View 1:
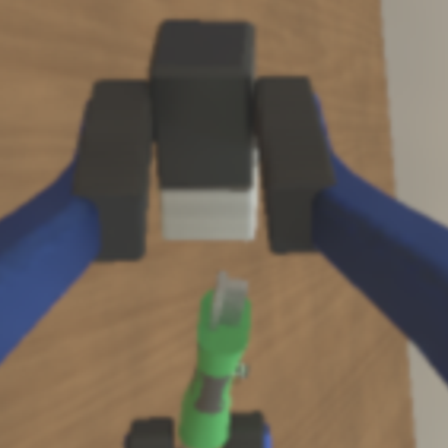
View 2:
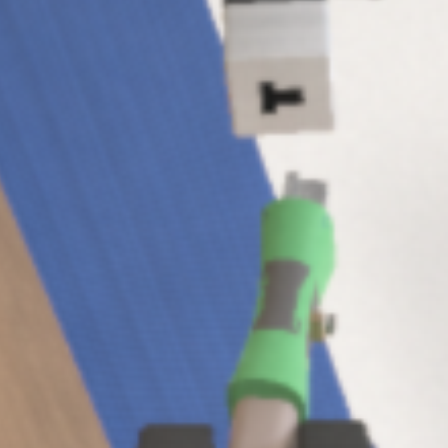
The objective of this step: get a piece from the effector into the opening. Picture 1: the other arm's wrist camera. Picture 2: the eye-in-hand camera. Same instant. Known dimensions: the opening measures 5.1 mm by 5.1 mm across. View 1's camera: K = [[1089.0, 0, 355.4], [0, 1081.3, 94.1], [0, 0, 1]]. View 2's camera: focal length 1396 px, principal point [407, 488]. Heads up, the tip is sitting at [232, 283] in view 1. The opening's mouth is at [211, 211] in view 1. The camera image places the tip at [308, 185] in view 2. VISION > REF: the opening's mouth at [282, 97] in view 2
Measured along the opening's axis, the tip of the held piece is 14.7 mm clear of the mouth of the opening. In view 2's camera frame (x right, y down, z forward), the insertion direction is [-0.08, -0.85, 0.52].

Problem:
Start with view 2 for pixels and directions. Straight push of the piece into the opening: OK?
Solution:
Not yet. Swing the piece's tail end 10 degrees right, pivoting on its tip. Shift the piece 2.6 mm left. Then slide it straight in.
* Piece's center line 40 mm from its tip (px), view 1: [198, 443]
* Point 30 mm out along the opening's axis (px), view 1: [218, 350]
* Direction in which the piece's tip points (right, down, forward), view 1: [0.21, -0.79, -0.57]
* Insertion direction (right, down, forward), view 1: [0.04, -0.81, -0.59]
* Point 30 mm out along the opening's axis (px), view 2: [291, 290]
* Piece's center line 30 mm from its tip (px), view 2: [271, 398]
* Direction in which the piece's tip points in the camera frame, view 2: [0.09, -0.85, 0.52]
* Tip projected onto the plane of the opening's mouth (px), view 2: [303, 95]
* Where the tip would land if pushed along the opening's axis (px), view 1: [229, 211]
